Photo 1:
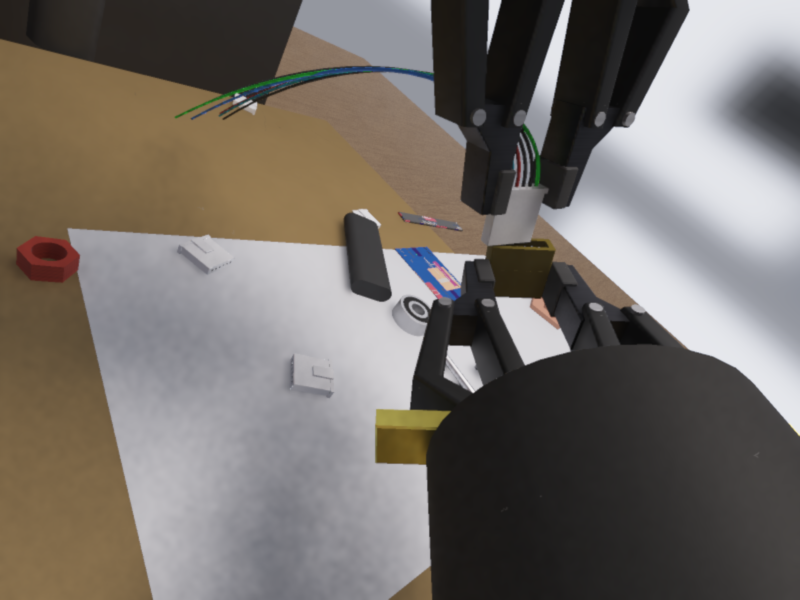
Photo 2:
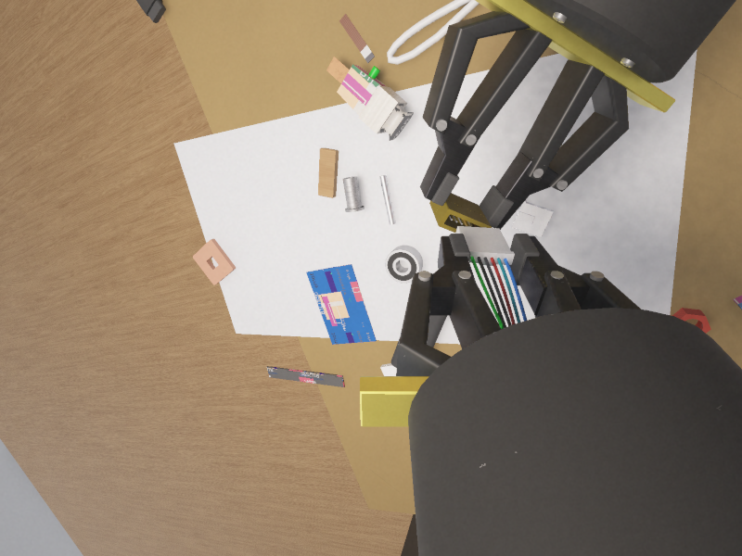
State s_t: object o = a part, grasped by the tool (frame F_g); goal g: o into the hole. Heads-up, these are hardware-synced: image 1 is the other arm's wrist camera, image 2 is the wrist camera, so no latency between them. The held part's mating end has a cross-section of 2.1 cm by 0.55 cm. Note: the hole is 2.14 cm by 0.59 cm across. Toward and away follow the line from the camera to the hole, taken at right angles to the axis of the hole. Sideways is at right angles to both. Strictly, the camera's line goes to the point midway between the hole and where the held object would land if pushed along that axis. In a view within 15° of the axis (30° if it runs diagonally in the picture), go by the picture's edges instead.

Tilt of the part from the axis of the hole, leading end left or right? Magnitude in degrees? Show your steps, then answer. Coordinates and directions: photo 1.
Leading end at (505, 241)
20 mm back along its center line: (517, 194)
If it were straight, that would be at (515, 194)
The difference has a component of 2.1 px right
At about 2.69 px/mm, that's 2.1 / 2.69 = 0.8 mm
Its tail end leans asin(0.8 / 20) = 2° that way, so its leading end points left
=> Left, 2 deg
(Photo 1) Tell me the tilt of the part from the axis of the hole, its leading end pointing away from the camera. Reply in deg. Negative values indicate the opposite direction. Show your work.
Leading end at (505, 241)
20 mm back along its center line: (517, 194)
If it were straight, that would be at (515, 194)
The difference has a component of 0.8 px away from the camera
At about 0.93 px/mm, that's 0.8 / 0.93 = 0.9 mm
Its tail end leans asin(0.9 / 20) = 3° that way, so its leading end points toward the camera
=> -3
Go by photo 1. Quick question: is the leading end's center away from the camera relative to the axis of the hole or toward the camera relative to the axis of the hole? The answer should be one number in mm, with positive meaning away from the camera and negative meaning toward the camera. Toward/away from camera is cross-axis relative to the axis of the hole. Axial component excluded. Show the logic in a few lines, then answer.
Photo 1: leading end at (505, 241), hole at (521, 243)
Photo 2: leading end at (477, 231), hole at (465, 226)
Let g be the gap along the axis, d the offset away from photo 1's camera, and s the offset to the right in photo 1
s ≈ -6.5 mm
In photo 1 it looks -0.4 mm out along the axis: 0.9 g + 0.43 d + 0.01 s = -0.4
In photo 2 it looks 4.1 mm across the axis (right is positive): -0.96 d - 0.29 s = 4.1
Solving: g = 0.7 mm, d = -2.3 mm
=> -2.3
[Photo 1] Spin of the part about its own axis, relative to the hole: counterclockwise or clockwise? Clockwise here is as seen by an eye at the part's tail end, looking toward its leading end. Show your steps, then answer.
Across its leading end, its midline runs from (483, 243) to (526, 239)
Matched to the hole, that would run from (480, 239) to (530, 243)
So it's rolled about 21° counterclockwise
=> Counterclockwise
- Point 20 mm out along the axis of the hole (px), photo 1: (533, 196)
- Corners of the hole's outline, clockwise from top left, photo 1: (494, 238), (545, 241), (549, 247), (497, 245)
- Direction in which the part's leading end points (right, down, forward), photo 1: [-0.09, 0.83, 0.56]
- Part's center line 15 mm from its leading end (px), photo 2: (484, 248)
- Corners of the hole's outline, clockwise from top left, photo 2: (450, 213), (486, 229), (479, 238), (443, 223)
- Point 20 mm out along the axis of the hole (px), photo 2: (476, 249)
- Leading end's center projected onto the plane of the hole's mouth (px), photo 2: (477, 231)
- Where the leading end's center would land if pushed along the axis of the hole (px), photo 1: (505, 242)
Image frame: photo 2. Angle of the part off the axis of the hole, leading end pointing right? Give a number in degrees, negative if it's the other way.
+3
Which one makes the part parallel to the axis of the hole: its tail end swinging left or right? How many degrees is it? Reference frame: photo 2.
Right, 3 deg
